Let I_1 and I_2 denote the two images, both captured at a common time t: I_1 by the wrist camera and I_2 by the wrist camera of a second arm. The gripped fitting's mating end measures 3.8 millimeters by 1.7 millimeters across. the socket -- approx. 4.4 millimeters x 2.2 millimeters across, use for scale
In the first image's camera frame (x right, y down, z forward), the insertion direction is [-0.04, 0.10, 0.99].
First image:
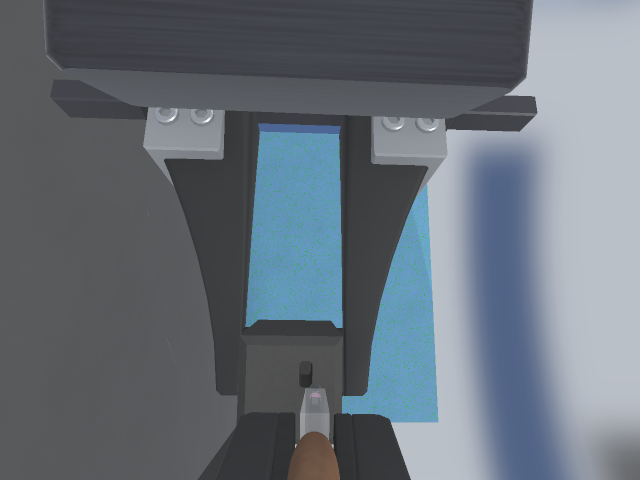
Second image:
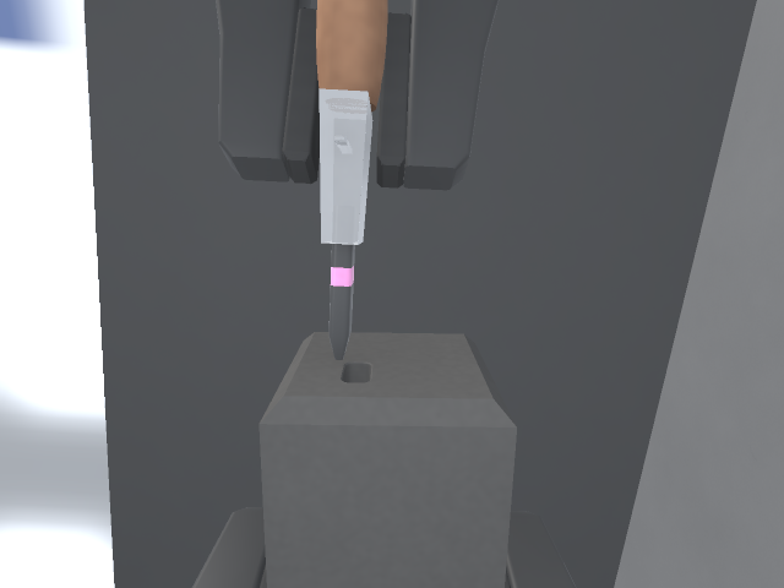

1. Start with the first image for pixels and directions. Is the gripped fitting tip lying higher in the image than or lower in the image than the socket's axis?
Lower

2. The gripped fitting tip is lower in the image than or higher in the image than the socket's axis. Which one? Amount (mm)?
2.6 mm lower

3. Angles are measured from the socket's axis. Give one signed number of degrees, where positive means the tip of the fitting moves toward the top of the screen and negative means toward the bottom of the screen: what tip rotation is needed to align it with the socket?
-5.8

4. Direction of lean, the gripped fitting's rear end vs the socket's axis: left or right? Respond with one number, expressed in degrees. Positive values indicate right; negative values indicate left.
-2.1

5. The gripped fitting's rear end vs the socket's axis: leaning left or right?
Left

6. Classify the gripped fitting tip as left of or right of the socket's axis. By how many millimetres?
1.7 mm right

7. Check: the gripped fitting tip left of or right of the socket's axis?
Right
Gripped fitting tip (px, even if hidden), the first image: (315, 390)
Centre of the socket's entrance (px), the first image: (305, 374)
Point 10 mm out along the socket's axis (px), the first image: (306, 389)
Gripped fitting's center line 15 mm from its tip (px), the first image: (314, 430)
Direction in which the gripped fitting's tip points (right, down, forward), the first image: [0.00, 0.00, 1.00]
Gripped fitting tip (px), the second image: (339, 357)
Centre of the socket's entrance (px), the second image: (357, 371)
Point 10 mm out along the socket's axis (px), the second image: (357, 251)
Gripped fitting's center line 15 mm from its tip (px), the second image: (346, 182)
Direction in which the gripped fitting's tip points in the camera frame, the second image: [-0.05, 0.99, 0.13]
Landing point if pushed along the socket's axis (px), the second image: (339, 360)
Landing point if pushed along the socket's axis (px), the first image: (315, 390)

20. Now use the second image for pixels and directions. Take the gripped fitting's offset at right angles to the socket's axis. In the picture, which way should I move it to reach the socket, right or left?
right
